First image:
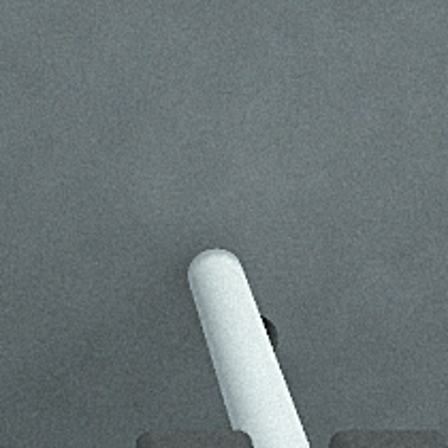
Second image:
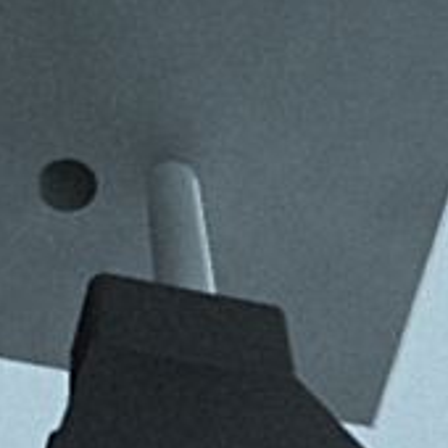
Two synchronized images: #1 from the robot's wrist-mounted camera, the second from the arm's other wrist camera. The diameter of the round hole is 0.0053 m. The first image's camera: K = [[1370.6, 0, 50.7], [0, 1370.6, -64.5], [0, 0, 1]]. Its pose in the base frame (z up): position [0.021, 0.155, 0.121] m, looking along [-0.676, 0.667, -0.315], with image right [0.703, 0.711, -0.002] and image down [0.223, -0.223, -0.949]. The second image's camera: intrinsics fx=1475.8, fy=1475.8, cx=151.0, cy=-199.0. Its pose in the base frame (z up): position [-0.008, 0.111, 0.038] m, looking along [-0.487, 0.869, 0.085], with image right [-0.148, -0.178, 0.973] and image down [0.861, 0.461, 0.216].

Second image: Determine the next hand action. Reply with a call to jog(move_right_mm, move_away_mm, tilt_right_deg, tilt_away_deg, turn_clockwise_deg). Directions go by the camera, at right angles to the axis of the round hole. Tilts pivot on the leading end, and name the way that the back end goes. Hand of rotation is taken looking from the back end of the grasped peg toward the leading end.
jog(-9.0, 1.6, -3, -4, 0)
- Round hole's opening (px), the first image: [248, 340]
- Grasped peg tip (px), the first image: [214, 273]
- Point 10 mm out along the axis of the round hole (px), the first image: [265, 413]
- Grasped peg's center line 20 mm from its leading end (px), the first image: [262, 414]
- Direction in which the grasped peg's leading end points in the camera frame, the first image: [-0.05, -0.26, 0.96]
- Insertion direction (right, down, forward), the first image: [0.00, -0.31, 0.95]
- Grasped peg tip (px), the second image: [170, 185]
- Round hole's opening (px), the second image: [67, 185]
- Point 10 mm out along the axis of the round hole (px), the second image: [62, 251]
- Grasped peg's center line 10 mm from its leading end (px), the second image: [180, 259]
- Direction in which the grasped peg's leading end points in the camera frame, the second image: [-0.06, -0.35, 0.94]
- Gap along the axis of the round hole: 2.6 mm
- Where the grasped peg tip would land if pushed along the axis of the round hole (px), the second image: [169, 168]
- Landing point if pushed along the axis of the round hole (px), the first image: [211, 257]

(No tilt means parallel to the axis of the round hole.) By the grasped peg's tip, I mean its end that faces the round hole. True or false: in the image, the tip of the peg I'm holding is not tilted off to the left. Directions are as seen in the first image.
False

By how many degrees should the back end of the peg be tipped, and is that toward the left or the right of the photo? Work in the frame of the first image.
4°, toward the left.

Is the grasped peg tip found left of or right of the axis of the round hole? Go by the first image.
Left

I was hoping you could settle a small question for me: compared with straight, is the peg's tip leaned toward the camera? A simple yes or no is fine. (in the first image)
No

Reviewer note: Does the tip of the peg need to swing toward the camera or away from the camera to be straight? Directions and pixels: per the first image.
The tip needs to swing 3° toward the camera.
